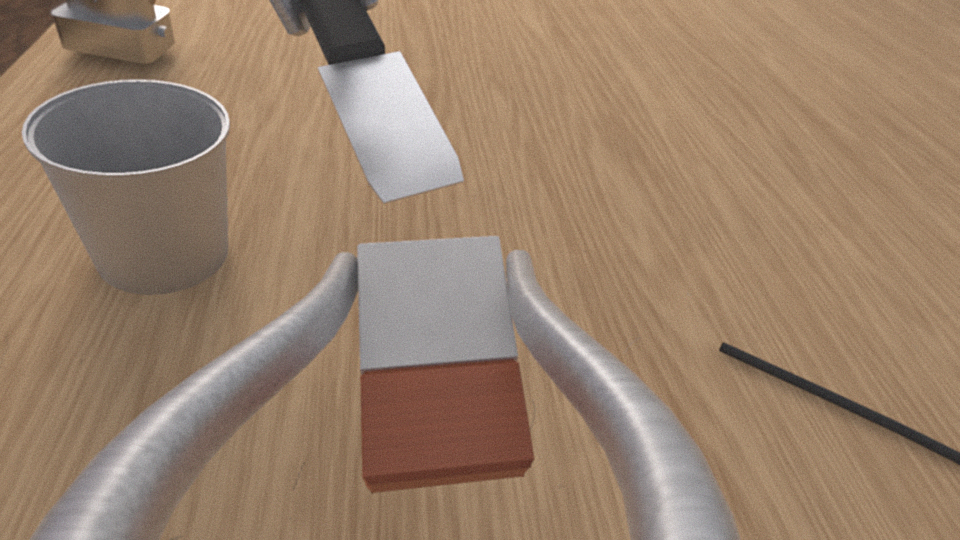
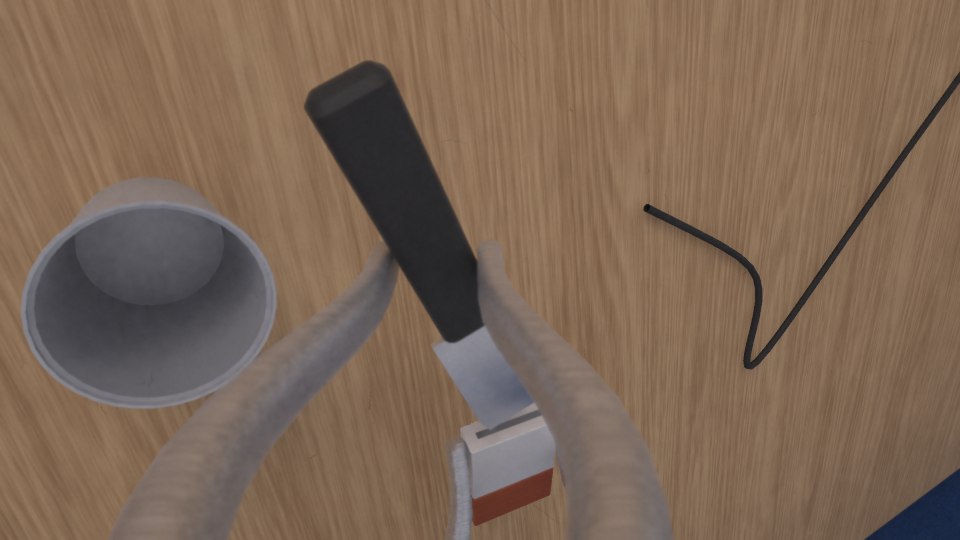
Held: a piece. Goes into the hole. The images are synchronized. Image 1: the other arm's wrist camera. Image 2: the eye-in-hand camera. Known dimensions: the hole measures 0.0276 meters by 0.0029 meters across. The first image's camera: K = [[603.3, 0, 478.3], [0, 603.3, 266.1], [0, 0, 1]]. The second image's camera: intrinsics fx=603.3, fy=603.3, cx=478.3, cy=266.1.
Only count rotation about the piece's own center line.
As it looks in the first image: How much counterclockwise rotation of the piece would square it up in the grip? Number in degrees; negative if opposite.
26
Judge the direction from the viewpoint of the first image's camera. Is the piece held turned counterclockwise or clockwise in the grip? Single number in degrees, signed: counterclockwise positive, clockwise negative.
-26
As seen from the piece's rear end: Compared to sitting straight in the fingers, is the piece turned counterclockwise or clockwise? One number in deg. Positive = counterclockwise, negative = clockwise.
26
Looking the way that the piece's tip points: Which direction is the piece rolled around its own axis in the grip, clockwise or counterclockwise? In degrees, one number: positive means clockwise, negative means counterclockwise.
-26
